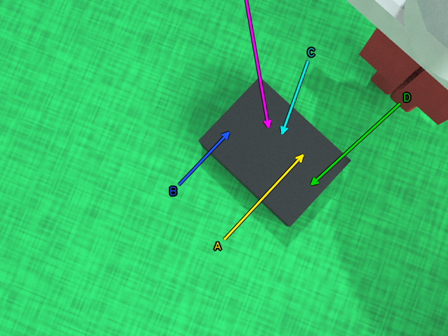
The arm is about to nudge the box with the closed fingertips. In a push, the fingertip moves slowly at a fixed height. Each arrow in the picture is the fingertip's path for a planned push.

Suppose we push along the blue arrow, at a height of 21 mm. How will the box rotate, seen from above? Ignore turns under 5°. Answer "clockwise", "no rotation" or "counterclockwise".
clockwise
